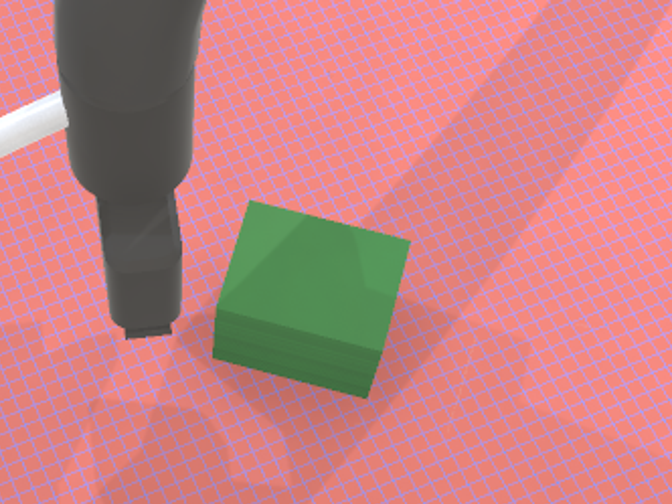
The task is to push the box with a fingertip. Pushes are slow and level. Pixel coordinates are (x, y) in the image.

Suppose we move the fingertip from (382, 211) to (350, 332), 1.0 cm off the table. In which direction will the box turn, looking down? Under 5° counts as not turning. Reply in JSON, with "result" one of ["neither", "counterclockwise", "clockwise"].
{"result": "clockwise"}
